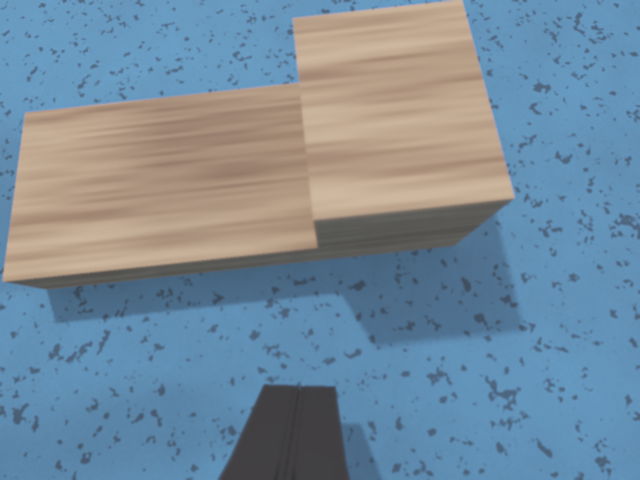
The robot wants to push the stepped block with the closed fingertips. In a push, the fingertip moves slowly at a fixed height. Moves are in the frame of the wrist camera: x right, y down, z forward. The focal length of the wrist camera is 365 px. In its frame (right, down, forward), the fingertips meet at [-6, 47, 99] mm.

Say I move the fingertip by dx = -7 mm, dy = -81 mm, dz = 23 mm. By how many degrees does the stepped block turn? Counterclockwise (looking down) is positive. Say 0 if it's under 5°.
0

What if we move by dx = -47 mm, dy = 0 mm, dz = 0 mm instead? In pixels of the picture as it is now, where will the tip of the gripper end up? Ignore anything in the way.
[126, 412]

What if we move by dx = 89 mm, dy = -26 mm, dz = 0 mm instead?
[627, 318]

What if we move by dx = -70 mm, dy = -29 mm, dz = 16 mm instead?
[80, 296]
